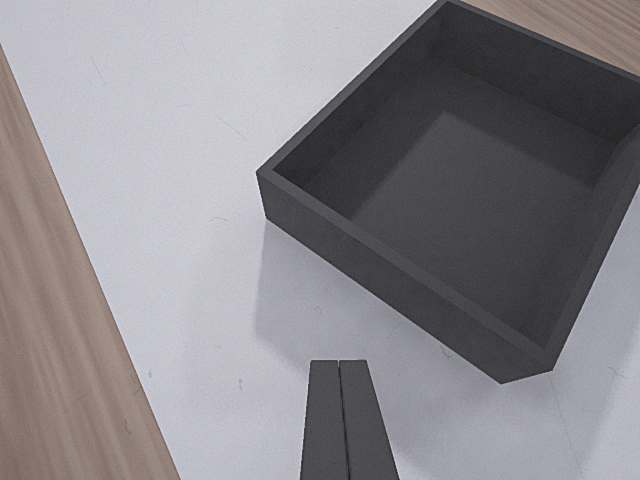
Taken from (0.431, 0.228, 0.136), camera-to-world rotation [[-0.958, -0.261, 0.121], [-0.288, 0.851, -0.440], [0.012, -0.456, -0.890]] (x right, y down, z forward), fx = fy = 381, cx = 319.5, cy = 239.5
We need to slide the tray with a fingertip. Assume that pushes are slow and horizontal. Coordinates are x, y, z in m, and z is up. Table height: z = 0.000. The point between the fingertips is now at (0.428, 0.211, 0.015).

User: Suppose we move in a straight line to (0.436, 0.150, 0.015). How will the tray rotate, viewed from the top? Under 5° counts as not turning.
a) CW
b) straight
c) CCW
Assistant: a

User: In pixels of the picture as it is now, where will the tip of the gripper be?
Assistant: (361, 205)

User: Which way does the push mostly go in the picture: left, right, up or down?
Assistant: up
